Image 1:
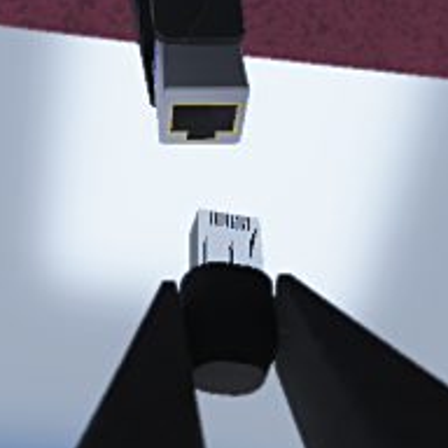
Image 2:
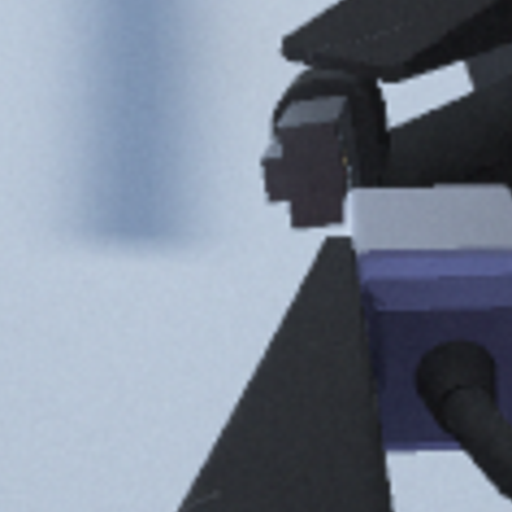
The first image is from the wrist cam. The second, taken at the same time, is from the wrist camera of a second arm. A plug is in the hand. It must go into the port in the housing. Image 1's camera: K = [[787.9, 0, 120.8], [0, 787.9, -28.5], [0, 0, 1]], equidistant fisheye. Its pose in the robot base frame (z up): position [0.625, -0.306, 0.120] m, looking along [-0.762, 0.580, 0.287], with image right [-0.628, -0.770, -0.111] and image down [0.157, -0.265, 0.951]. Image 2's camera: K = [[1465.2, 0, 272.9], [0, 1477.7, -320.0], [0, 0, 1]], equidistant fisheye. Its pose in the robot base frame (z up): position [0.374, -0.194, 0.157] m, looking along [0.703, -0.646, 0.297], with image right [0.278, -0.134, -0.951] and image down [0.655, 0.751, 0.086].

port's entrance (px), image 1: (203, 118)
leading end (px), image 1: (224, 224)
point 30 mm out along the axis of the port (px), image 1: (221, 246)
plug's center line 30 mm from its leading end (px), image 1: (227, 356)
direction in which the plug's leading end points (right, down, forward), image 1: [0.08, -0.45, 0.89]
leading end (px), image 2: (314, 175)
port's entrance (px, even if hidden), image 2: (426, 264)
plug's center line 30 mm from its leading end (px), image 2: (337, 122)
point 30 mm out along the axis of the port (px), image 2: (400, 165)
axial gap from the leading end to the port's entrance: 17.7 mm
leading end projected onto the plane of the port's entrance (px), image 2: (319, 236)
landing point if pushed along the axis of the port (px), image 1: (214, 154)
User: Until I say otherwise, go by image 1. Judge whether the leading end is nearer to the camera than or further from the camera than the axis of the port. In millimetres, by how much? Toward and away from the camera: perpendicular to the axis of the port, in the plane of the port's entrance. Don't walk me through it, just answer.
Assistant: further, 10.7 mm
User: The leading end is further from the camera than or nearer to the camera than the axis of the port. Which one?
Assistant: further
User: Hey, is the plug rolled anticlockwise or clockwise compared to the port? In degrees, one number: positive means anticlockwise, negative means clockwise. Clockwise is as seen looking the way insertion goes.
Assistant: -9
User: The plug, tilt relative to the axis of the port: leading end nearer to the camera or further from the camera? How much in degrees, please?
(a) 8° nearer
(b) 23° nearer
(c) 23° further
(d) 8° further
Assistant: d
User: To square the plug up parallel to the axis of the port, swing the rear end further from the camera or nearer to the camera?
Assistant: further
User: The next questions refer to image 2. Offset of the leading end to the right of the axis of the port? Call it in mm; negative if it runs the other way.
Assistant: -9.6
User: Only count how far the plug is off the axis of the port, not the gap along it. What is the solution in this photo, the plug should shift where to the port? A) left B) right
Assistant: B
